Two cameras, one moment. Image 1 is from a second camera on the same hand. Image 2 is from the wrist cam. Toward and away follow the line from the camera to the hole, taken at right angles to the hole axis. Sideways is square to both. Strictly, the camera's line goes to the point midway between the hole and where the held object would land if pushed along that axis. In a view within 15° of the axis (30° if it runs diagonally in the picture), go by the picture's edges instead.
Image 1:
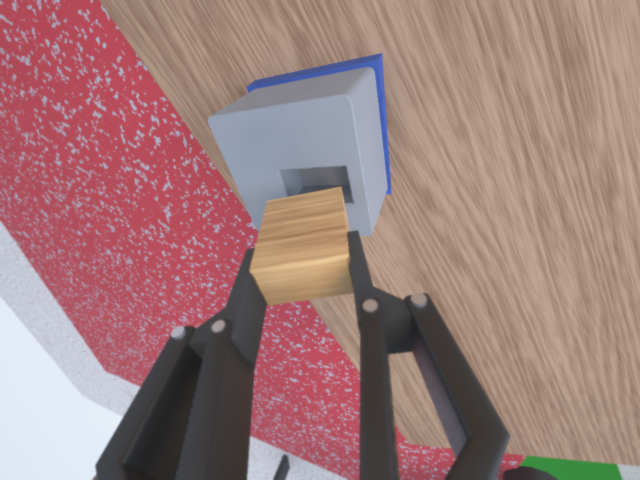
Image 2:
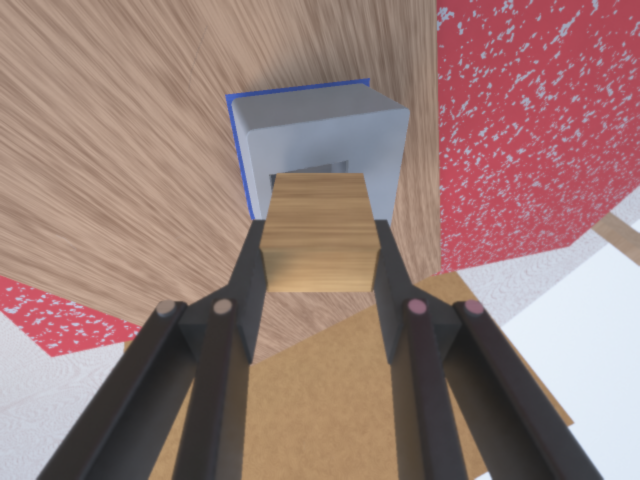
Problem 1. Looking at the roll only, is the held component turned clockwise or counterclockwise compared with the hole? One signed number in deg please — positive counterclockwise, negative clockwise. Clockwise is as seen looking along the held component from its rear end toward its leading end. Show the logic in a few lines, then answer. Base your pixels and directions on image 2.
Across its leading end, its midline runs from [281, 192] to [358, 192]
Matched to the hole, that would run from [281, 193] to [358, 191]
So it's rolled about 1° clockwise
Answer: -1

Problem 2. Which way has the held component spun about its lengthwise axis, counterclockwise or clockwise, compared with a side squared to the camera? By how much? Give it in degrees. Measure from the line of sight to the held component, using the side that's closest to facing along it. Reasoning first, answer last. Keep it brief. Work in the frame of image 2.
Across its leading end, its midline runs from [281, 192] to [358, 192]
Square to the camera, that would run from [281, 192] to [358, 192]
So it's rolled about 0°
Answer: 0 deg

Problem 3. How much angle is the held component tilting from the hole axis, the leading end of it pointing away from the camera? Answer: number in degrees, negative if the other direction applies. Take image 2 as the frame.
+10

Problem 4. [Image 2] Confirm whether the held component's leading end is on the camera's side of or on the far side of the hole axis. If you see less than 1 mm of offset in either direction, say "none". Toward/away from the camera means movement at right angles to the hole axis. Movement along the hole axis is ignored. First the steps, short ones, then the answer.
Image 2: leading end at [320, 192], hole at [311, 188]
Image 1: leading end at [308, 210], hole at [315, 187]
Let g be the gap along the axis, d the offset away from image 2's camera, and s the offset to the right in image 2
s ≈ 2.6 mm
In image 2 it looks 4.3 mm out along the axis: 0.57 g + 0.82 d - 0.01 s = 4.3
In image 1 it looks 12.6 mm out along the axis: 0.62 g - 0.28 d + 0.74 s = 12.6
Solving: g = 14.9 mm, d = -5.1 mm
Answer: camera's side

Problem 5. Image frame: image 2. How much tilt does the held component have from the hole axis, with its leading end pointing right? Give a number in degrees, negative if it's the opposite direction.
+17
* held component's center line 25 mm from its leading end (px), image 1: [307, 237]
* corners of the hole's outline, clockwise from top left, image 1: [278, 171], [345, 166], [352, 204], [289, 204]
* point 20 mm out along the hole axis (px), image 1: [302, 206]
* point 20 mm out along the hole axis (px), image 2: [323, 207]
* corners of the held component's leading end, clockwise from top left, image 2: [279, 174], [360, 174], [356, 209], [283, 209]
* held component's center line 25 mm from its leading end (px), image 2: [320, 222]
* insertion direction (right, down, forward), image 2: [-0.34, -0.61, 0.72]
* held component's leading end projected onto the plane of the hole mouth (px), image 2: [310, 178]
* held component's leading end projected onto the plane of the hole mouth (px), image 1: [317, 195]

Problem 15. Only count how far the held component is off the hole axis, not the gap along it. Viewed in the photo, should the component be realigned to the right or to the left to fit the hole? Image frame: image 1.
Left
